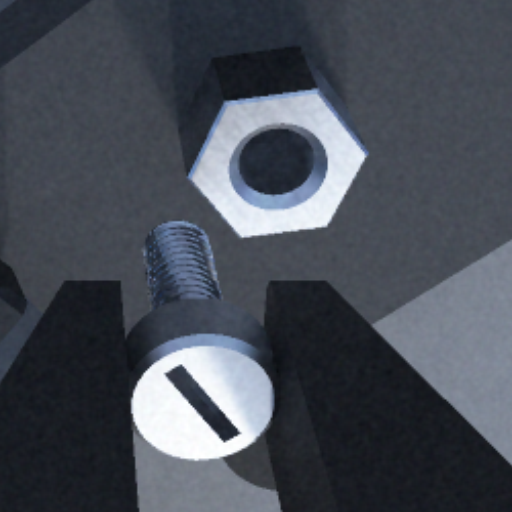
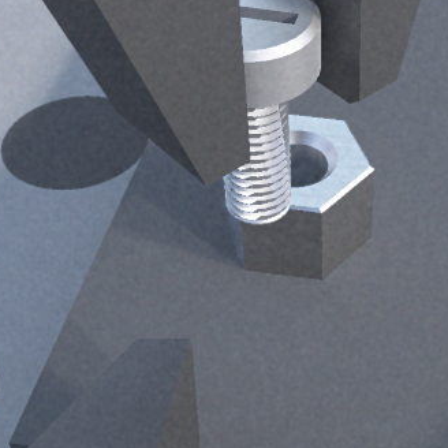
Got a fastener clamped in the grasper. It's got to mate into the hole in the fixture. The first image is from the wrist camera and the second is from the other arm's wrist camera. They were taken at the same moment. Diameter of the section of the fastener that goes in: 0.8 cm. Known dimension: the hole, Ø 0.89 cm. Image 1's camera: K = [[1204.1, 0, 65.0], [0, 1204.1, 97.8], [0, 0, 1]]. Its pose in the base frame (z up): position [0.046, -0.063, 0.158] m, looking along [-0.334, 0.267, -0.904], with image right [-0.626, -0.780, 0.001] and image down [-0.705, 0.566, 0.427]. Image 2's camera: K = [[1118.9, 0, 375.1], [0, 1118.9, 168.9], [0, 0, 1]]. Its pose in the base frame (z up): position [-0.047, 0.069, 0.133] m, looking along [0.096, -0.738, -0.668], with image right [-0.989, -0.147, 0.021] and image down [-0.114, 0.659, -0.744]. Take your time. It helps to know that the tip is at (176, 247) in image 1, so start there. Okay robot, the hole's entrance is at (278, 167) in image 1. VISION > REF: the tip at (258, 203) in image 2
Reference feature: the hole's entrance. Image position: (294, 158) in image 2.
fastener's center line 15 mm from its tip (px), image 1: (189, 325)
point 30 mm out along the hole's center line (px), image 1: (329, 320)
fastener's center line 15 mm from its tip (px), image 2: (253, 106)
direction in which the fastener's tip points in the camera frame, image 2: [-0.03, 0.75, 0.67]
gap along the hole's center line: 0.5 cm
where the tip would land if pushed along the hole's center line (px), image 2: (260, 232)
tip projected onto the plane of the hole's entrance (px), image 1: (172, 225)
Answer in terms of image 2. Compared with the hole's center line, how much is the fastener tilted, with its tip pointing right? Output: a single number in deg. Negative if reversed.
0
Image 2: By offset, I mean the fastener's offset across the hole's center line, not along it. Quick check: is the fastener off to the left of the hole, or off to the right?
It's off to the left.
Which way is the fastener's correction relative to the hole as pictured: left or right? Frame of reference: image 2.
Right
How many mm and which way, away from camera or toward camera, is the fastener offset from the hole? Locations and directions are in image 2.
14 mm toward the camera.
